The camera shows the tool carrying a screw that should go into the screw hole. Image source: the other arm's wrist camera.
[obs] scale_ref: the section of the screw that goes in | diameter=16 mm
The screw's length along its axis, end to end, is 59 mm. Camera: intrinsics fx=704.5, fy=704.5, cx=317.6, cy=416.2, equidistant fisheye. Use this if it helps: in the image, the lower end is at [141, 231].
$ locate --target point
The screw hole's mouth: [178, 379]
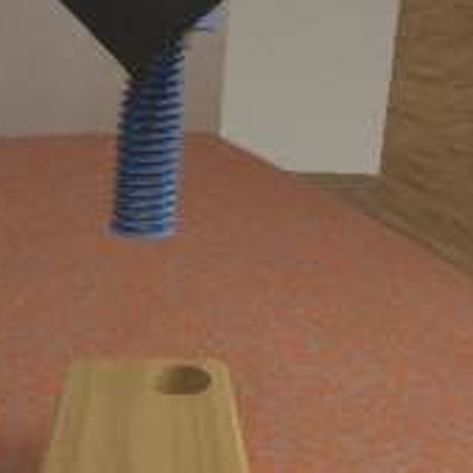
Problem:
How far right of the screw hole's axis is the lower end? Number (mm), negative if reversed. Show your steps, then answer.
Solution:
Lower end at [141, 231], screw hole at [178, 379]
Gap along the axis ≈ 40.2 mm
Pushed straight in, it lands at [142, 382]
Its miss has a component of 36.9 px left
Scale that way ≈ 3.81 px/mm
Offset = 36.9 / 3.81 = 9.7 mm
Final answer: -9.7
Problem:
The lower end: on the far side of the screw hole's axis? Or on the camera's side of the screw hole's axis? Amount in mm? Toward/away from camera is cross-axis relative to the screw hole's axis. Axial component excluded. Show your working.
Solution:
Lower end at [141, 231], screw hole at [178, 379]
Gap along the axis ≈ 40.2 mm
Pushed straight in, it lands at [142, 382]
Its miss has a component of 2.1 px towards the camera
Scale that way ≈ 1.71 px/mm
Offset = 2.1 / 1.71 = 1.2 mm
Final answer: 1.2 mm to the camera's side
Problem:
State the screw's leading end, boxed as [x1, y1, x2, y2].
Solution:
[111, 224, 171, 238]
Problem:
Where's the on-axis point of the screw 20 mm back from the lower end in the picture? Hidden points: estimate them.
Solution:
[147, 148]
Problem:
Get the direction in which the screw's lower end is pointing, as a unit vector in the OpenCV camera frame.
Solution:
[-0.14, 0.88, 0.46]
